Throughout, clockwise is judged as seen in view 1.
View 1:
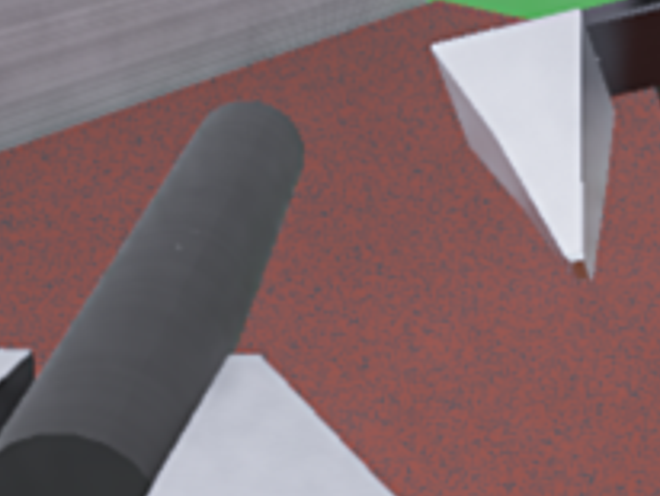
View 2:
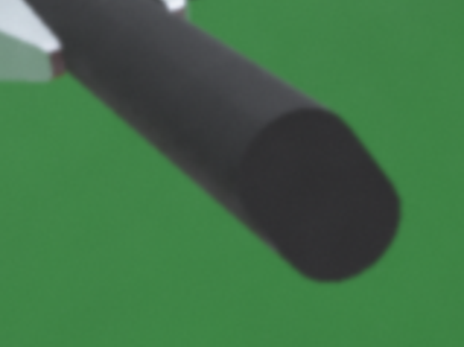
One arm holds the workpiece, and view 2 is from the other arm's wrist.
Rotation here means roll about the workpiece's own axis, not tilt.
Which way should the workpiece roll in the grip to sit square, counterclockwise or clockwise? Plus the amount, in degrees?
Counterclockwise, 26.0°
